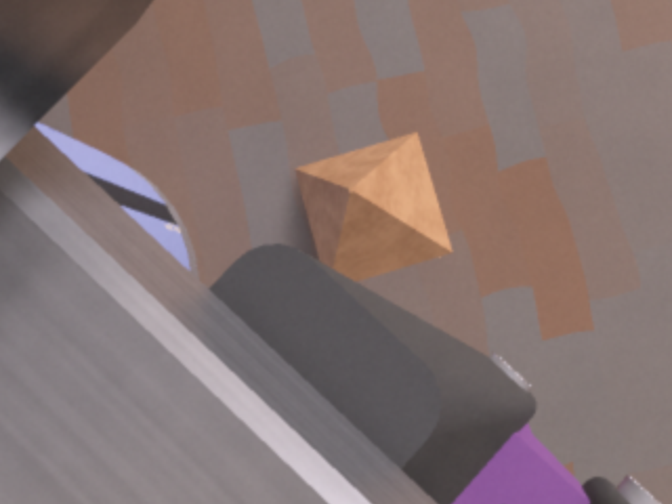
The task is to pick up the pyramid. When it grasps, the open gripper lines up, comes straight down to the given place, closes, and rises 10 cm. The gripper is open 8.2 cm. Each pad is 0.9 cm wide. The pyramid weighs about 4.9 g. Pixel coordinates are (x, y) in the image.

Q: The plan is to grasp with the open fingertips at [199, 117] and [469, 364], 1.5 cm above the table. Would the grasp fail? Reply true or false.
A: true
